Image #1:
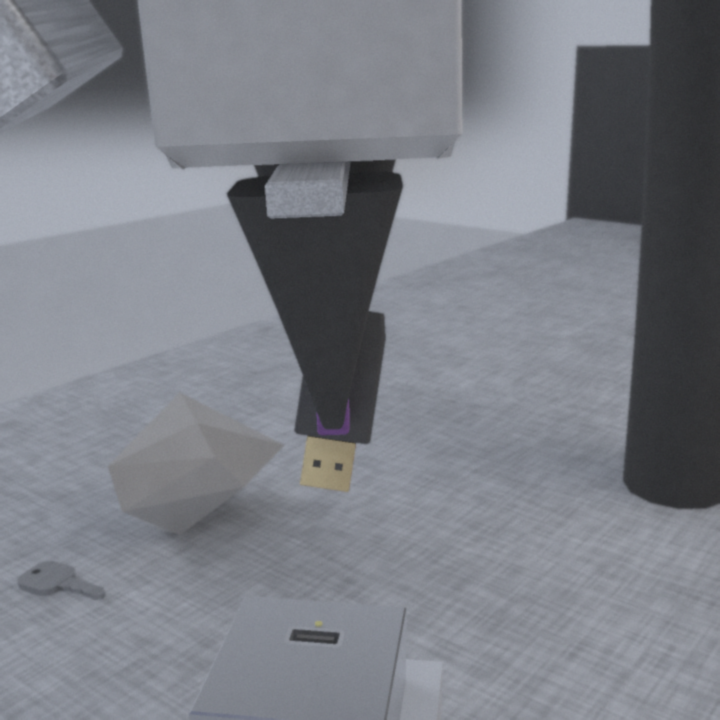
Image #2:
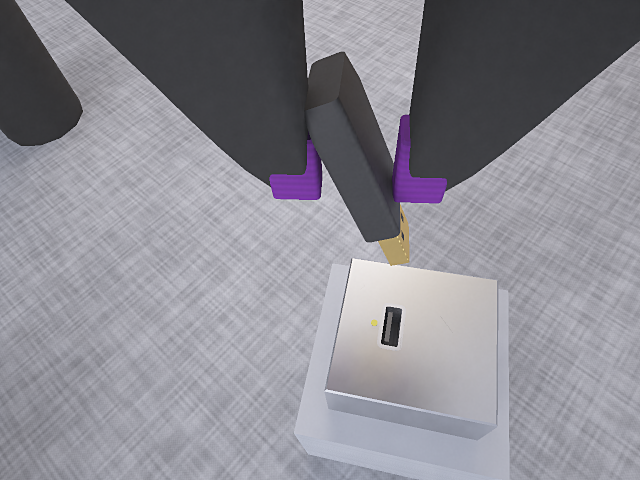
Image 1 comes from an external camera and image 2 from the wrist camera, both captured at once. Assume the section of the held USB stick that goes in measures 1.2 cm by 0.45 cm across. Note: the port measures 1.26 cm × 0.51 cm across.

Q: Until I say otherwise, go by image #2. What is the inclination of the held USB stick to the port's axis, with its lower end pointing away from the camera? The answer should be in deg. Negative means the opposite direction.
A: -6
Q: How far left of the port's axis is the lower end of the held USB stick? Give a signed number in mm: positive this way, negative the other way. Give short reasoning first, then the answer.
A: Lower end at [399, 244], port at [391, 326]
Gap along the axis ≈ 41.8 mm
Pushed straight in, it lands at [388, 315]
Its miss has a component of 5.0 px left
Scale that way ≈ 3.31 px/mm
Offset = 5.0 / 3.31 = 1.5 mm
=> +1.5
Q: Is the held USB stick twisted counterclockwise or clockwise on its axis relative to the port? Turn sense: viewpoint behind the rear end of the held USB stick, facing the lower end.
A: counterclockwise
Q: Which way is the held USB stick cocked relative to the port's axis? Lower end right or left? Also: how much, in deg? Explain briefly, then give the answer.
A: Lower end at [399, 244]
30 mm back along its center line: [353, 143]
If it were straight, that would be at [414, 154]
The difference has a component of 63.3 px left
At about 5.56 px/mm, that's 63.3 / 5.56 = 11.4 mm
Its rear end leans asin(11.4 / 30) = 22° that way, so its lower end points right
=> right, 22°
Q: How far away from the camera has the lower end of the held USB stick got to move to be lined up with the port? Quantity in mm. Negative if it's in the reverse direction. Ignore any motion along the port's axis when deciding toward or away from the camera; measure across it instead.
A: -3.2
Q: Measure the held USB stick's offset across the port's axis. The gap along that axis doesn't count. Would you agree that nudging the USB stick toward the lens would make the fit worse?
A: No
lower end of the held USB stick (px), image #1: [324, 487]
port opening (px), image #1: [314, 636]
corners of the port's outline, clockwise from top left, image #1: [292, 628], [340, 632], [337, 644], [288, 640]
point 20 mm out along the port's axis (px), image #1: [312, 568]
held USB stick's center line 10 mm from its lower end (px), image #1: [330, 446]
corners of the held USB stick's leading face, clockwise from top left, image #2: [390, 227], [408, 223], [410, 263], [390, 266]
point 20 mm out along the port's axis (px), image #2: [396, 298]
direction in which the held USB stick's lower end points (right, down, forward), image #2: [0.41, 0.63, 0.66]
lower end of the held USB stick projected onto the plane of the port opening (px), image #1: [328, 634]
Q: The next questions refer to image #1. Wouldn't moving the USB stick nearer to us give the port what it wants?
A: Yes
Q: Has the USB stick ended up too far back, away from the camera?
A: Yes
